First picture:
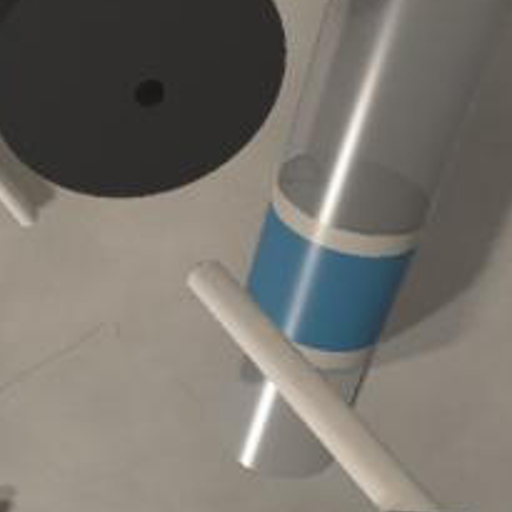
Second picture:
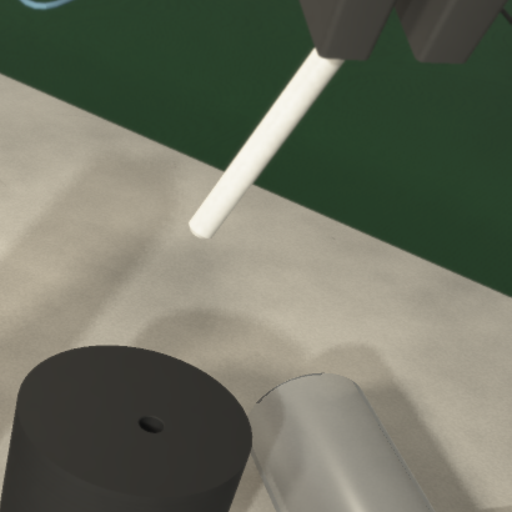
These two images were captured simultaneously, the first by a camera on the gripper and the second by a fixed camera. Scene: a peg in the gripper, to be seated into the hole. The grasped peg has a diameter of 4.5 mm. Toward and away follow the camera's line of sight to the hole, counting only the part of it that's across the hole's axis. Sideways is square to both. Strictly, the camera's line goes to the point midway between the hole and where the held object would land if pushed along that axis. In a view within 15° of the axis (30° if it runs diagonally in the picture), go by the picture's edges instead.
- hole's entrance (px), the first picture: [151, 94]
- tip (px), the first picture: [201, 270]
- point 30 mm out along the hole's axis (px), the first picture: [193, 207]
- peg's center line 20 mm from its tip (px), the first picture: [307, 391]
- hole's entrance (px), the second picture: [151, 424]
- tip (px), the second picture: [197, 233]
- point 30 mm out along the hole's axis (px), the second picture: [188, 291]
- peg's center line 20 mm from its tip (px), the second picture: [274, 129]
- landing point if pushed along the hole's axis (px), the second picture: [145, 426]
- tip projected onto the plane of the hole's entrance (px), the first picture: [140, 98]
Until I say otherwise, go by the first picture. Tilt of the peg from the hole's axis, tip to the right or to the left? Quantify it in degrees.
18° left
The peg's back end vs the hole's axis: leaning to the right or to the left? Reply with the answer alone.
right
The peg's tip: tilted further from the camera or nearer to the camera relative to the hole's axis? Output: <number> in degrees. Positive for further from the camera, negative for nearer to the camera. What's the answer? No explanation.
-11
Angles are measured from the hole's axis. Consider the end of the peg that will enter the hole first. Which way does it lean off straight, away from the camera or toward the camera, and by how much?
Toward the camera, 11°
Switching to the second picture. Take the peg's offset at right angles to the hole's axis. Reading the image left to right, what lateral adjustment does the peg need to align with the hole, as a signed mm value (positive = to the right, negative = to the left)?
+1.1 mm
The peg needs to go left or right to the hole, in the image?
Right
